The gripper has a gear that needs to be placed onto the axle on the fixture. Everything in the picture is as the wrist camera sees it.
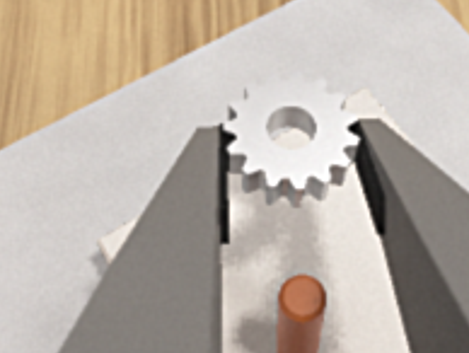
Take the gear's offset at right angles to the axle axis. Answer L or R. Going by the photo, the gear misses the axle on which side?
L

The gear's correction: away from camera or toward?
Toward the camera.

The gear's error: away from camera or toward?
Away from the camera.
